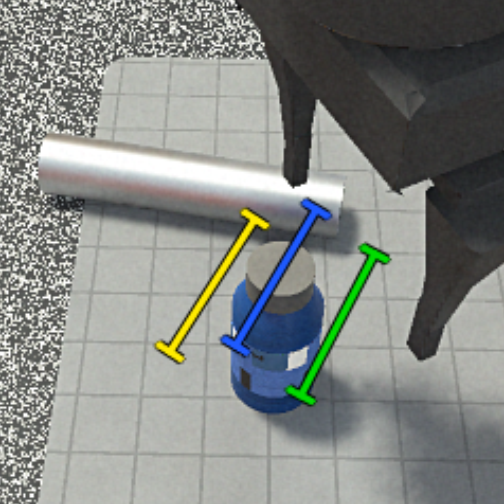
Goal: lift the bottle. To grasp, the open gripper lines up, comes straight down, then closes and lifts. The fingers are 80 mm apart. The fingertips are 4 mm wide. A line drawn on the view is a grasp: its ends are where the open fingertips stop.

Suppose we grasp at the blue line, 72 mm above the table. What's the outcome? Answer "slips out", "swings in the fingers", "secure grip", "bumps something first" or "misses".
secure grip
